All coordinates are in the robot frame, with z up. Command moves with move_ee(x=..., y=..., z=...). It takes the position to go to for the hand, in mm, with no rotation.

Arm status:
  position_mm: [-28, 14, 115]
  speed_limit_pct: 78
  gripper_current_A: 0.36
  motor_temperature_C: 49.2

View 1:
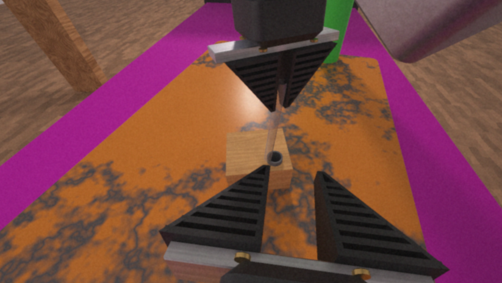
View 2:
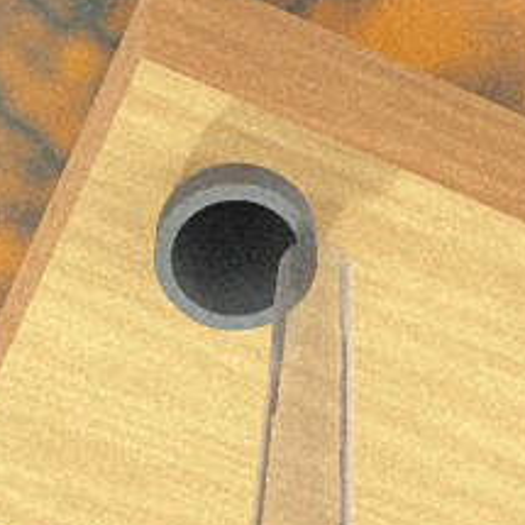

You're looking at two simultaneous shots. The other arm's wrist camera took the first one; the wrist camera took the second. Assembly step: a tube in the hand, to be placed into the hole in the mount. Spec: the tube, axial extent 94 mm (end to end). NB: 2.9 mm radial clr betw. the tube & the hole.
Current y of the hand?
14 mm
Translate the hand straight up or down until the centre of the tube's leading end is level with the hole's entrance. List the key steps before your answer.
Now at [-28, 14, 115]
Move by [0, 0, -1]
x: -28 + 0 = -28
y: 14 + 0 = 14
z: 115 - 1 = 114
Answer: move_ee(x=-28, y=14, z=114)
